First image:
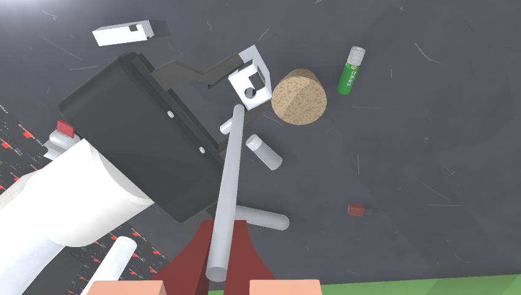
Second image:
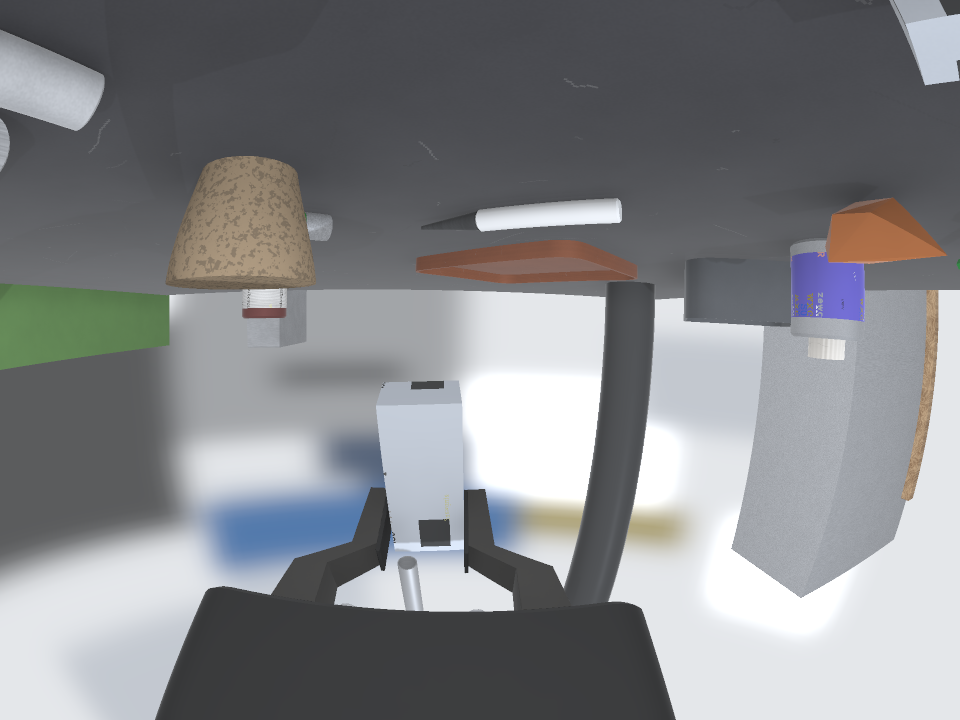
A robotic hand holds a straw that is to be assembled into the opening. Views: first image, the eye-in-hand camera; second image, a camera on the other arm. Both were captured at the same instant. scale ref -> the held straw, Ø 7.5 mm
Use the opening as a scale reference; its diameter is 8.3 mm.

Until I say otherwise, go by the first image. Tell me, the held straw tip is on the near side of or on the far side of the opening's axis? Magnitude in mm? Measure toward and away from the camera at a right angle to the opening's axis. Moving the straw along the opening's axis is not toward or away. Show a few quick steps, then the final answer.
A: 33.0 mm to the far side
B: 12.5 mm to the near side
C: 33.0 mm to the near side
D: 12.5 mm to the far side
The first image: leading end at (239, 109), opening at (250, 93)
The second image: leading end at (407, 562), opening at (424, 539)
Let g be the gap along the axis, d the offset away from the first image's camera, and s the offset to the right in the first image
s ≈ -6.5 mm
In the first image it looks 11.5 mm out along the axis: 0.35 g + 0.94 d + 0.04 s = 11.5
In the second image it looks 8.4 mm out along the axis: 0.73 g + 0.36 d - 0.59 s = 8.4
Solving: g = 0.1 mm, d = 12.5 mm
Answer: D
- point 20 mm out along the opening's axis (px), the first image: (249, 104)
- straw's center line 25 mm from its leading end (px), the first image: (237, 125)
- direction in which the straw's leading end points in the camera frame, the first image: [0.00, -0.50, 0.86]
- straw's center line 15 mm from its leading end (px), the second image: (411, 587)
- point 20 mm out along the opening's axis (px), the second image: (427, 572)
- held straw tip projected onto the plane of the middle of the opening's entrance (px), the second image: (407, 562)
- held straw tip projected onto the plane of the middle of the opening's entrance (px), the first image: (239, 109)
